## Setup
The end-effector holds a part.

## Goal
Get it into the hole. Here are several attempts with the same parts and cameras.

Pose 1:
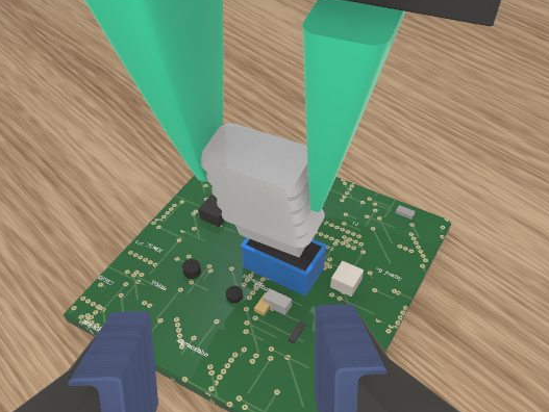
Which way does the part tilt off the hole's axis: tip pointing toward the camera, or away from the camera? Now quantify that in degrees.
Away, 8 degrees

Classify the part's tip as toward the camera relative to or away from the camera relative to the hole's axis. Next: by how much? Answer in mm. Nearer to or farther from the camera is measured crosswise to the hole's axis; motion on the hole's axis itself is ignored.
Toward, 3.9 mm

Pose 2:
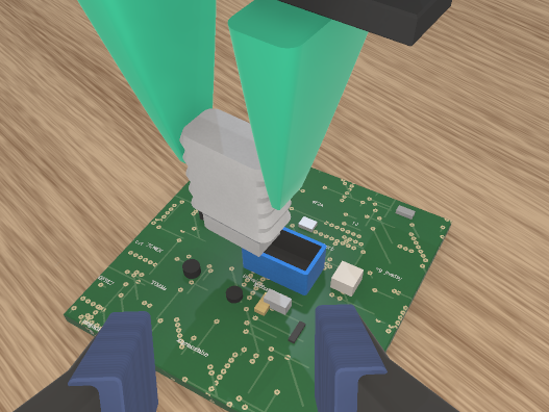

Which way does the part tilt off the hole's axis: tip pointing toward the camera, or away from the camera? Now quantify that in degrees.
0 degrees

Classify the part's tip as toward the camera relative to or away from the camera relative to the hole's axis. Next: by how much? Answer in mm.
Toward, 1.5 mm

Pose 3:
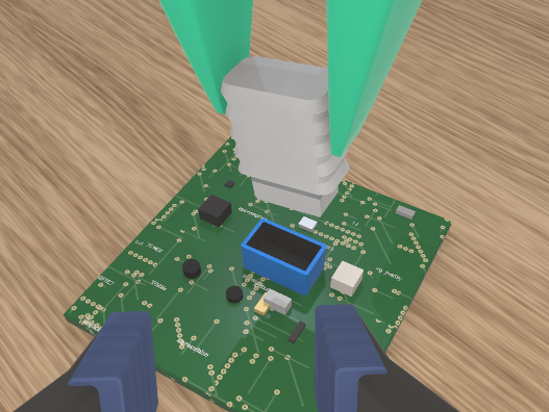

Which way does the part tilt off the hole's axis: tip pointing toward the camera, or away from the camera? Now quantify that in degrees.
Toward, 5 degrees

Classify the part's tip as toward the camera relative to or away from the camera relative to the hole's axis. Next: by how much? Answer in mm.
Toward, 3.9 mm

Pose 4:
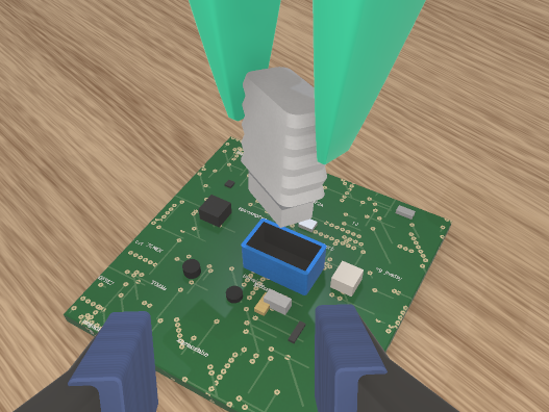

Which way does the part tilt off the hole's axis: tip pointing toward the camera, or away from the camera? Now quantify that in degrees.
Toward, 10 degrees

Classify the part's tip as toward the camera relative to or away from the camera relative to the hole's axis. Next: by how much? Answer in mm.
Away, 3.6 mm

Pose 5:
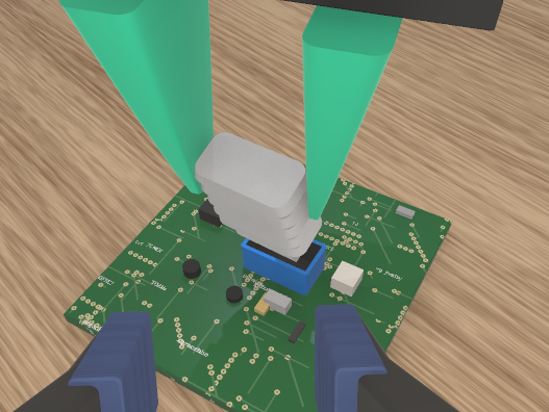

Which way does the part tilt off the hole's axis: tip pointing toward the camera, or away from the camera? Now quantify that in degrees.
Away, 14 degrees

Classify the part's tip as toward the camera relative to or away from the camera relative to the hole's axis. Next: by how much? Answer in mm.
Toward, 5.3 mm

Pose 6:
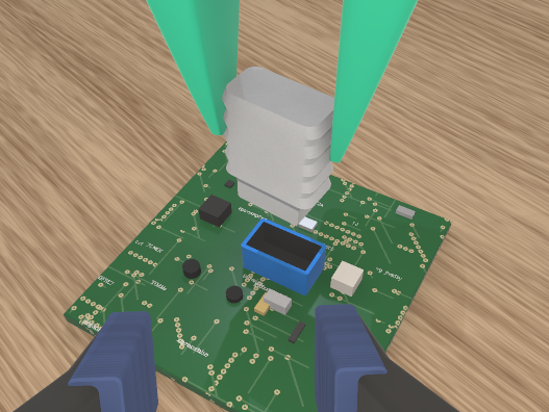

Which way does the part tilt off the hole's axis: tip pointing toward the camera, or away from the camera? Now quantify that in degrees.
0 degrees

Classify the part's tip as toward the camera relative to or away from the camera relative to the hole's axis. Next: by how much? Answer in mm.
Away, 1.2 mm

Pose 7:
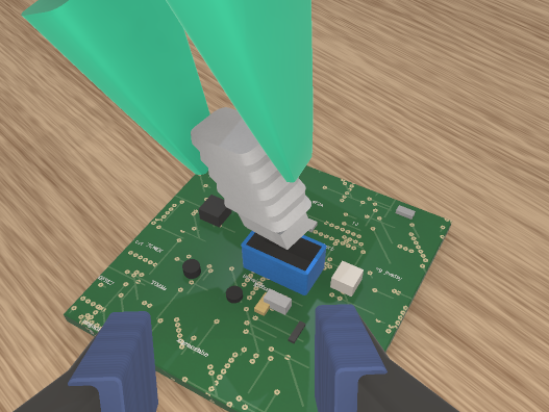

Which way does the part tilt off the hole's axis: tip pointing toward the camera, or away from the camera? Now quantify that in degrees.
Toward, 7 degrees

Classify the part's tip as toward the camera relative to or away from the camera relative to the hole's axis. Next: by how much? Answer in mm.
Toward, 0.6 mm

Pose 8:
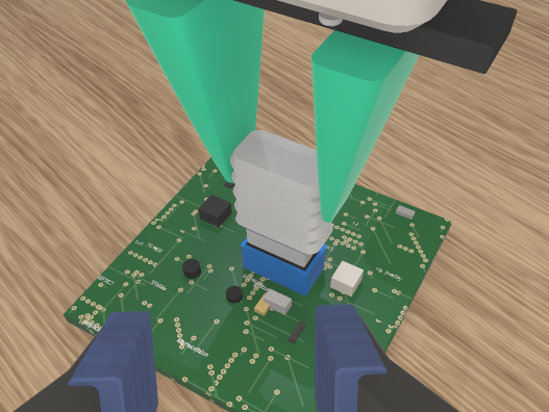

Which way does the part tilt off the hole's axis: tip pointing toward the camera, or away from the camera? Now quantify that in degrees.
0 degrees

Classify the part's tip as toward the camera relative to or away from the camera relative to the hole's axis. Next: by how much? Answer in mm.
0.0 mm
